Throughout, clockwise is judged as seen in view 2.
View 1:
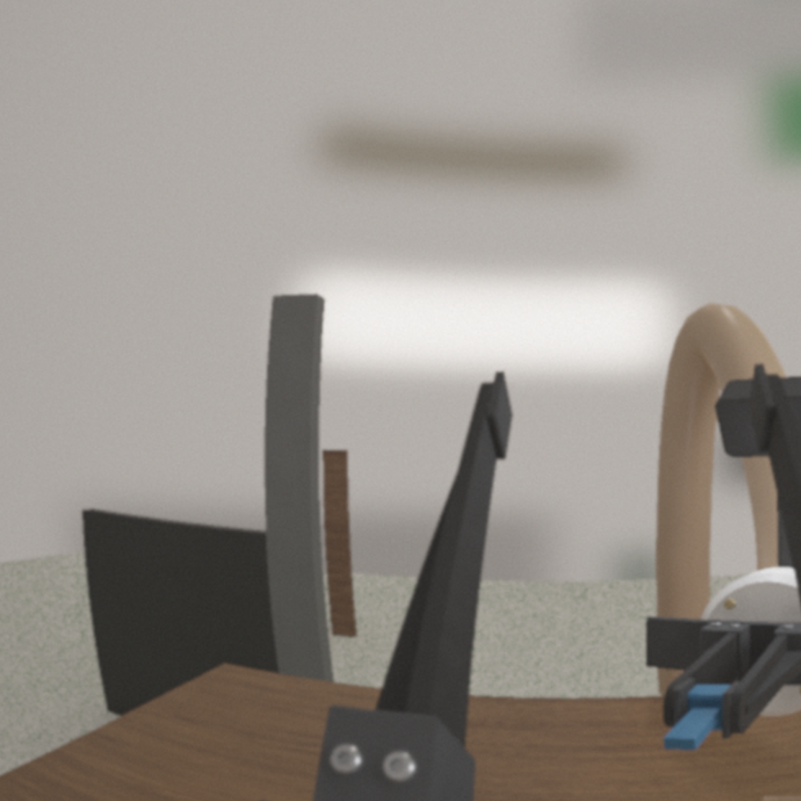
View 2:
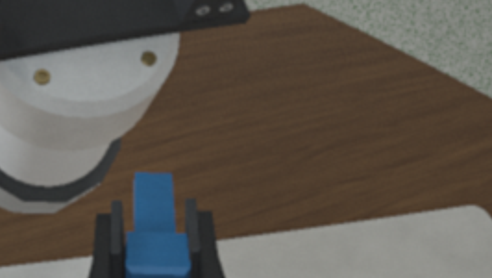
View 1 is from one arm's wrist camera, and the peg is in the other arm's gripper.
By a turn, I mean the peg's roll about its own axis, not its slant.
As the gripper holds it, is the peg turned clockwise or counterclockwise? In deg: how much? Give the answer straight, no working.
5 deg clockwise
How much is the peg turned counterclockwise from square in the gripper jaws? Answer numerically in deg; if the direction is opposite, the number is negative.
-5
